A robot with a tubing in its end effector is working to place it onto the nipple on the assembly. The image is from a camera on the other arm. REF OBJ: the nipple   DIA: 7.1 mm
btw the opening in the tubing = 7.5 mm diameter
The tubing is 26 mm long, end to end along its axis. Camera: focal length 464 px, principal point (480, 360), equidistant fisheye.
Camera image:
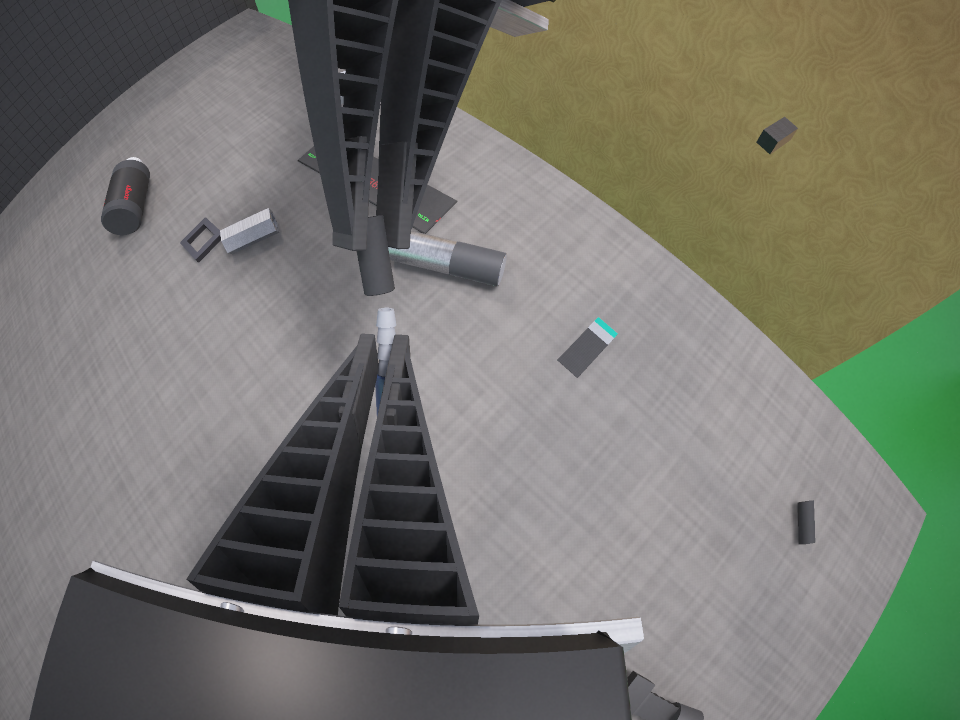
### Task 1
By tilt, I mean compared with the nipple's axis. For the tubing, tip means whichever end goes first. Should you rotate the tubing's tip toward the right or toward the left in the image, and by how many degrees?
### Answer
Toward the left, 9.2°
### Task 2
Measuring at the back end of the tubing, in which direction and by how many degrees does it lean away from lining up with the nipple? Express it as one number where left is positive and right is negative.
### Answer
+9.2°
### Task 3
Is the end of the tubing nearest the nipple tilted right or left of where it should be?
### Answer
right
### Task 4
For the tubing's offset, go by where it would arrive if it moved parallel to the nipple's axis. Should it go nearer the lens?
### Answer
Yes
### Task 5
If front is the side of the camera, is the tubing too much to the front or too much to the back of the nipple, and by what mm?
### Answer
Too much to the back, 3 mm.
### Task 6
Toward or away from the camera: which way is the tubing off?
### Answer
Away from the camera
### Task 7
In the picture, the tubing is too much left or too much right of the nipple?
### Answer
Too much left
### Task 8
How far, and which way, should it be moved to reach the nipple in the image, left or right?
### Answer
2 mm right
